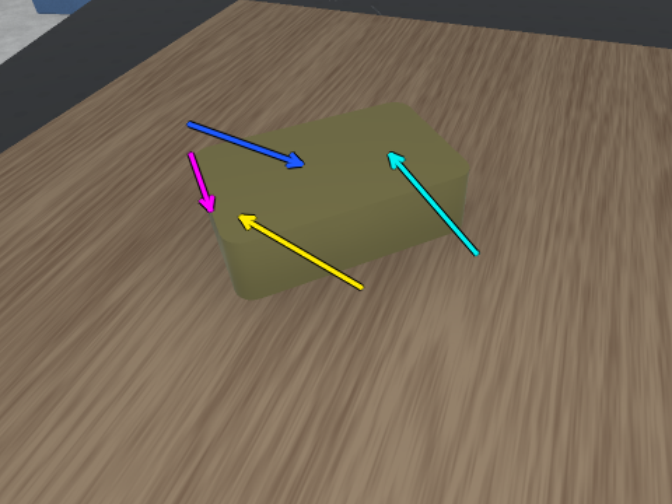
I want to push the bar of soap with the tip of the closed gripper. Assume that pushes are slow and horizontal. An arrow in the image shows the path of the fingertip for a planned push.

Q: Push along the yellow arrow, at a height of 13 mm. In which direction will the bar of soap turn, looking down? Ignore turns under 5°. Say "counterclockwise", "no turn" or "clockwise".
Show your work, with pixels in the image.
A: The push goes from (361, 287) to (241, 217).
In the image, it goes mostly left.
The center of mass is at (331, 189).
The push's line passes below the center of mass.
Pushing left, below the center of mass, turns it clockwise.
Answer: clockwise
